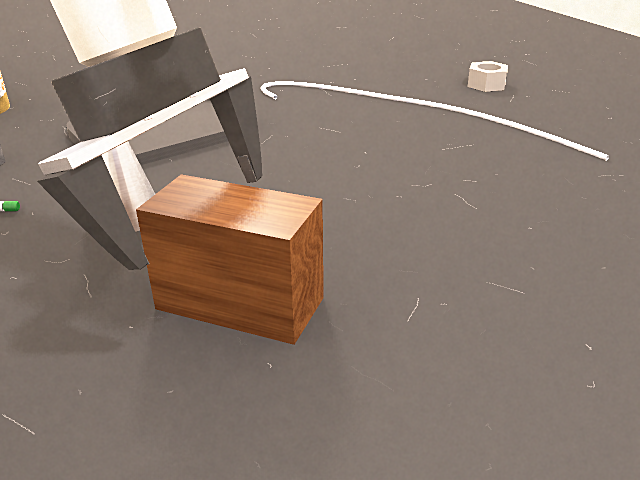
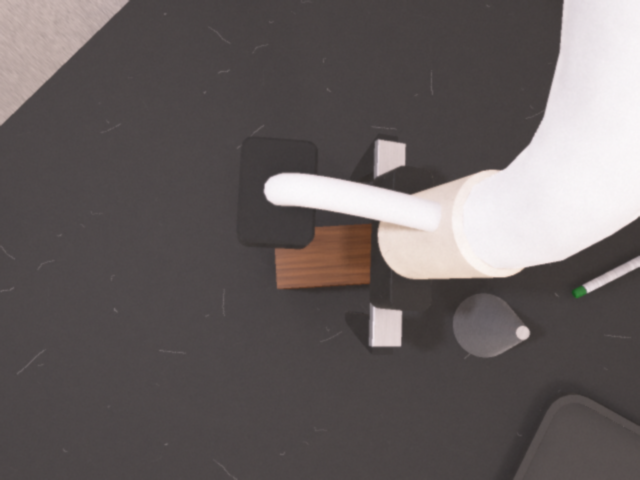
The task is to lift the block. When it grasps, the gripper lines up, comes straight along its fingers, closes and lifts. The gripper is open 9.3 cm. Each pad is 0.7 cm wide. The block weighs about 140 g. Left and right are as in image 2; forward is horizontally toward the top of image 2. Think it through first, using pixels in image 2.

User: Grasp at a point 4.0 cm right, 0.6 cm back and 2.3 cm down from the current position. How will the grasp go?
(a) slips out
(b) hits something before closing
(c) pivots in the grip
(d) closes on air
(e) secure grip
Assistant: Open fingertips: (400, 317) and (402, 199)
Their height above the table: 3.3 cm
Way in: clear.
Between the pads: nothing. They close 0.6 cm to the side of it.
Answer: d
